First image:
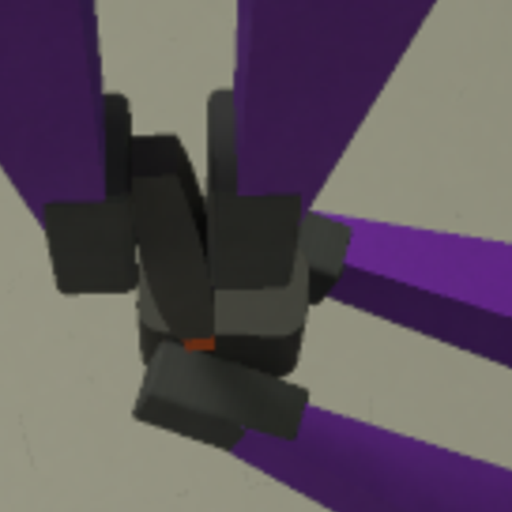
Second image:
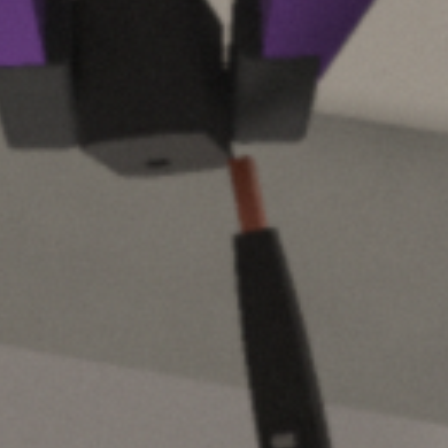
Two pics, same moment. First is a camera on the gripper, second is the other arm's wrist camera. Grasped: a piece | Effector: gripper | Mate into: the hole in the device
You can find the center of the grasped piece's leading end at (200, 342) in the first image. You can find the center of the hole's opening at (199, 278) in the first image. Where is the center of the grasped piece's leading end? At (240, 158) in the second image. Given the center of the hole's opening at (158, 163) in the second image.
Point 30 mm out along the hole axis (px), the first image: (201, 164)
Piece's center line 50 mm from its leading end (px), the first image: (162, 190)
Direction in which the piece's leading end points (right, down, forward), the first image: [0.15, 0.22, 0.96]
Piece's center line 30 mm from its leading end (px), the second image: (292, 431)
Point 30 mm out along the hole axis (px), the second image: (178, 434)
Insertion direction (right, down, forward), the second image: [-0.07, -0.99, 0.08]
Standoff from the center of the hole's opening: 0.7 mm
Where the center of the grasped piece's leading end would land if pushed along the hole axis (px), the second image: (240, 152)
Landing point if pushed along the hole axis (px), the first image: (200, 344)

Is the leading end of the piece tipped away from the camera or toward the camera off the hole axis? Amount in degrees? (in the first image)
Away, 5 deg

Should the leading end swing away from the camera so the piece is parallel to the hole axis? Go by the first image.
No

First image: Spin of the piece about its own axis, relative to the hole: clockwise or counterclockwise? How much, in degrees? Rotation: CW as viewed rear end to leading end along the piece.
Unclear from this view: probably between 13 deg clockwise and 18 deg counterclockwise. A closer look or another angle would help.

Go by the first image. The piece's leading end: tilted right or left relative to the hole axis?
Right

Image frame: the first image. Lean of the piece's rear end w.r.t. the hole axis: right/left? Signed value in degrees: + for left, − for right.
+4

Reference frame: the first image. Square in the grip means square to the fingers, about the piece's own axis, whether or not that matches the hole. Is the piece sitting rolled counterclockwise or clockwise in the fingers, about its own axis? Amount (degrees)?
Hard to tell from this view: probably between 10 deg clockwise and 21 deg counterclockwise. A closer look or another angle would help.

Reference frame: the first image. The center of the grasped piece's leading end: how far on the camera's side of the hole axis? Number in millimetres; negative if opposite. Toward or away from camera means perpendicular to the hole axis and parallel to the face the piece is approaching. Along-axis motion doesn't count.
+9.3

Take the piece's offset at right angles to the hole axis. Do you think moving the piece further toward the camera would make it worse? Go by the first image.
Yes
